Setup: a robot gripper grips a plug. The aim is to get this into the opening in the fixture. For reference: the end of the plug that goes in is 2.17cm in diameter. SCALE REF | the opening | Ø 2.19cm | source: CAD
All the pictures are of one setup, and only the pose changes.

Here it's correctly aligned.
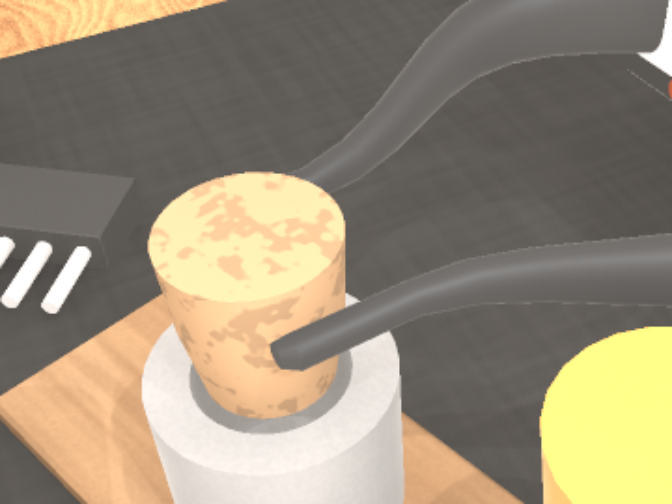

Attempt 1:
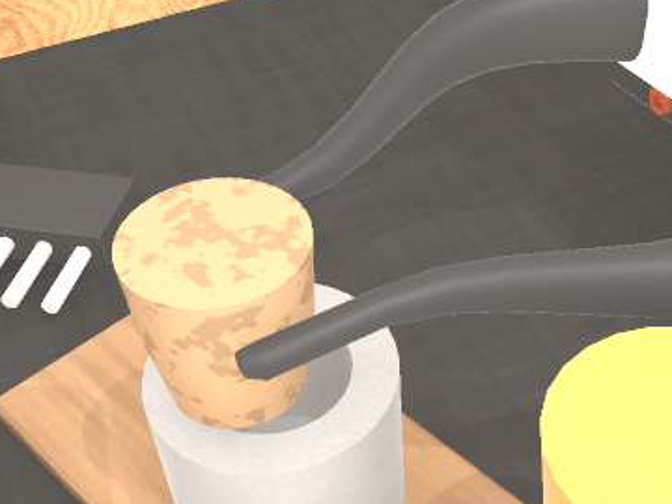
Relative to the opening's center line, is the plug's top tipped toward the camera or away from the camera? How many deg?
0 degrees
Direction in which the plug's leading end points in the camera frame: [0.02, 0.70, 0.72]

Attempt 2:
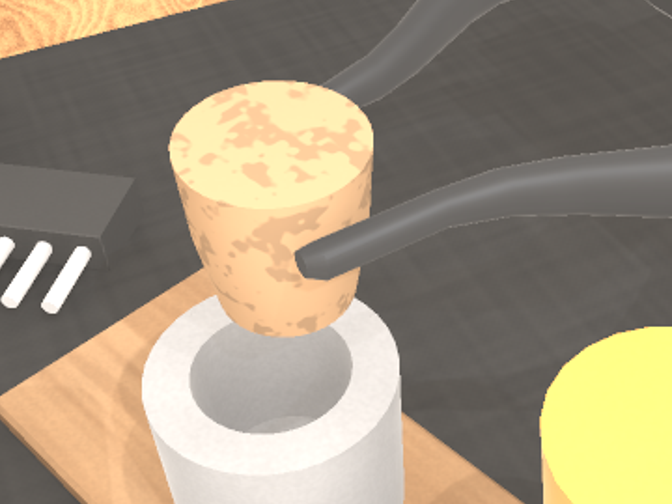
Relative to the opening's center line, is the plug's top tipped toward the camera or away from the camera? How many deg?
Toward, 2 degrees
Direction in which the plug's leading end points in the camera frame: [-0.01, 0.66, 0.75]

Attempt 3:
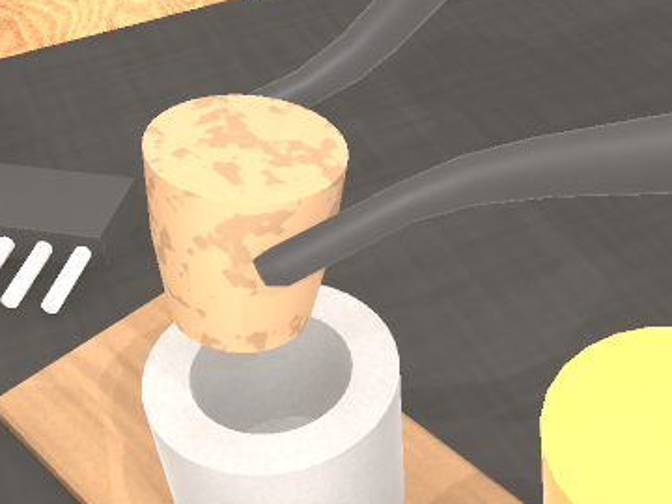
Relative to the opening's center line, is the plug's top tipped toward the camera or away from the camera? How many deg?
Away, 3 degrees
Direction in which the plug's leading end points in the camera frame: [-0.13, 0.75, 0.65]

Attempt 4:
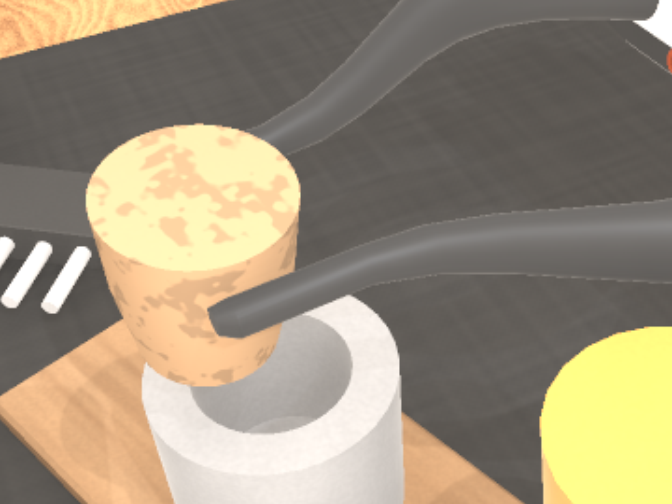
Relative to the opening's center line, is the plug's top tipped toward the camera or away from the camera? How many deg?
Toward, 6 degrees
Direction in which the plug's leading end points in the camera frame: [-0.08, 0.63, 0.77]
